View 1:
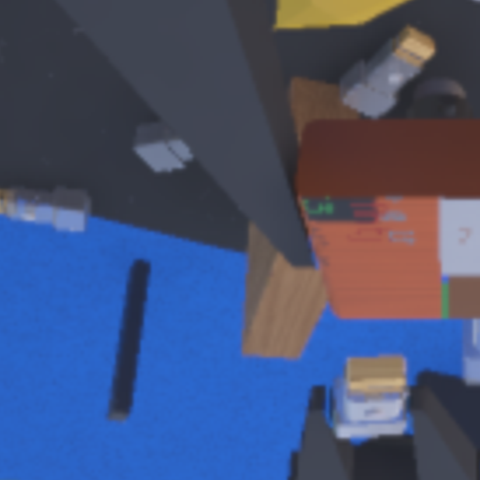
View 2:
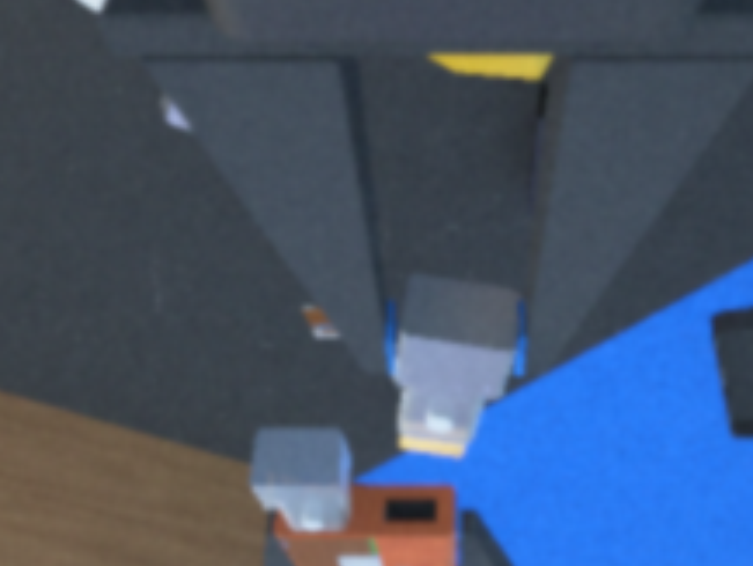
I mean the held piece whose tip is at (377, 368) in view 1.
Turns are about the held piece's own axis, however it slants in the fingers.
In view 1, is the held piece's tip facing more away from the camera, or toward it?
Toward
